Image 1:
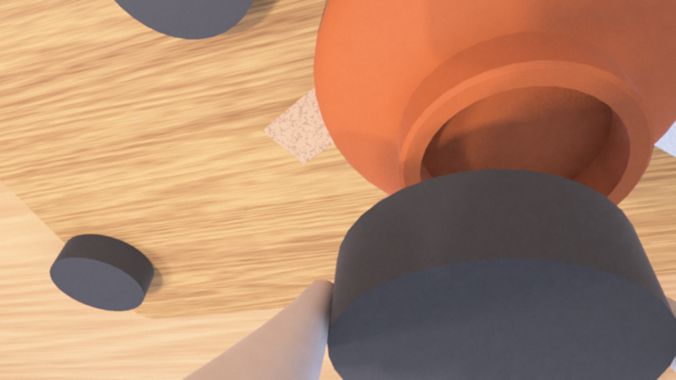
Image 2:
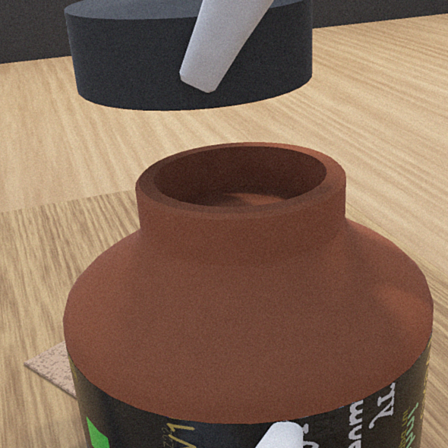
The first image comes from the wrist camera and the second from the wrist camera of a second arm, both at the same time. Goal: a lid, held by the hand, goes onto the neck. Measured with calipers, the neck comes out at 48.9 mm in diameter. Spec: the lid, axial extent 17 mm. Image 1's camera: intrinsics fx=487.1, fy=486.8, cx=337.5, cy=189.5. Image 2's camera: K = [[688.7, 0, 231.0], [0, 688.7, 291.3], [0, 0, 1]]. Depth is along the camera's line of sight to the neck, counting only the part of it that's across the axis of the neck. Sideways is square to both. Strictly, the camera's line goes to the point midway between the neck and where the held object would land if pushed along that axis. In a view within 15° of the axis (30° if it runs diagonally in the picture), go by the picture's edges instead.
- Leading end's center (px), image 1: (478, 274)
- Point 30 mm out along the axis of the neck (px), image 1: (553, 297)
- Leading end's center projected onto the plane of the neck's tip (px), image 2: (201, 163)
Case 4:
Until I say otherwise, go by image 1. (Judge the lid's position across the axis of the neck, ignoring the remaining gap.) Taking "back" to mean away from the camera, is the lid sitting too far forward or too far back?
too far back
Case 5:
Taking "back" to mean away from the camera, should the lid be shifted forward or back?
forward
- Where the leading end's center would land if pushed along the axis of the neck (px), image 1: (467, 198)
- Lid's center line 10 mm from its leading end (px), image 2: (191, 33)
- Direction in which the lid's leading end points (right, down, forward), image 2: [0.06, 0.87, 0.49]
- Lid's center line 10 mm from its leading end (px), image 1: (485, 322)
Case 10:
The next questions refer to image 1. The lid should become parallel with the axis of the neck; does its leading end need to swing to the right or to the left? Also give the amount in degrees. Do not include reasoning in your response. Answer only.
0°
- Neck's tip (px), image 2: (239, 173)
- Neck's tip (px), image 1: (520, 171)
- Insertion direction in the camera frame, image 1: [0.09, -0.70, 0.71]
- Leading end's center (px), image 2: (195, 79)
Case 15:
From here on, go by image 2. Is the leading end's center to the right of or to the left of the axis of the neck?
Left
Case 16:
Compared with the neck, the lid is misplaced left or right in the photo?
Left
